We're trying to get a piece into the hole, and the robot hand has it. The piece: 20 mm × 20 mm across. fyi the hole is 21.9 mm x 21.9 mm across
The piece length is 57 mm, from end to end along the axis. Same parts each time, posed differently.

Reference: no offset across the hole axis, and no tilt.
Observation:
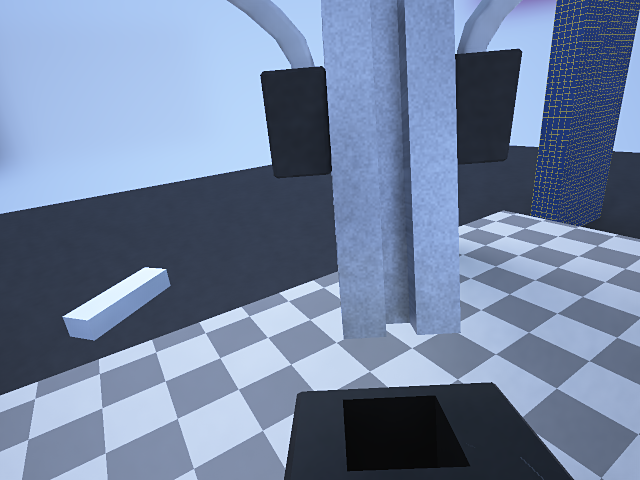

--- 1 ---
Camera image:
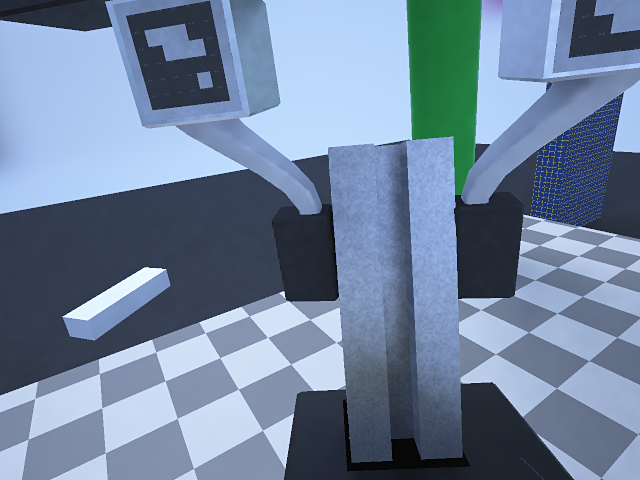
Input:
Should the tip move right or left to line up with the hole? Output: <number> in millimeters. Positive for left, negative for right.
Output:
-0.1
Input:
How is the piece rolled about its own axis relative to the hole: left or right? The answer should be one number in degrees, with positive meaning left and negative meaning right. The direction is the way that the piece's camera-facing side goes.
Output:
0
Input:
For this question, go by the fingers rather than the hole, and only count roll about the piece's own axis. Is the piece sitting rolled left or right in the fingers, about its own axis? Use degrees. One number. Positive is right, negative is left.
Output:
8
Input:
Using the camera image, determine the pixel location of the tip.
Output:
(396, 424)
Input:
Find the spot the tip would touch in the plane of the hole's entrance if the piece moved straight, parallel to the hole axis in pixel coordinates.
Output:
(396, 427)
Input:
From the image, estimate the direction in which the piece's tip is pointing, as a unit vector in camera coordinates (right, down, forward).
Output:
[0.08, 0.99, 0.14]

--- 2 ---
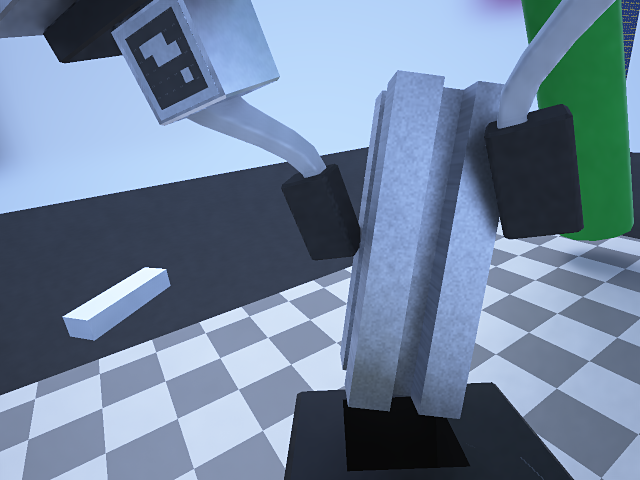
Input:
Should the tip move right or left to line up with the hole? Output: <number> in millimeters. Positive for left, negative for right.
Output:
-0.6
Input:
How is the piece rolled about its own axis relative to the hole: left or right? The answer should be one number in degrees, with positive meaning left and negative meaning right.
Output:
-2
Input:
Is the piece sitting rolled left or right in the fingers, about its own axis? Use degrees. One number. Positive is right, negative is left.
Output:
32
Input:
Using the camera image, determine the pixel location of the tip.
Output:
(392, 382)
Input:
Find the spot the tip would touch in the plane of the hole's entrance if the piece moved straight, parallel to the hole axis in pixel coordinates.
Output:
(394, 429)
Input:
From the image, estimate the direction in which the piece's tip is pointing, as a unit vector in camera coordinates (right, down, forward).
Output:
[-0.12, 0.98, 0.15]
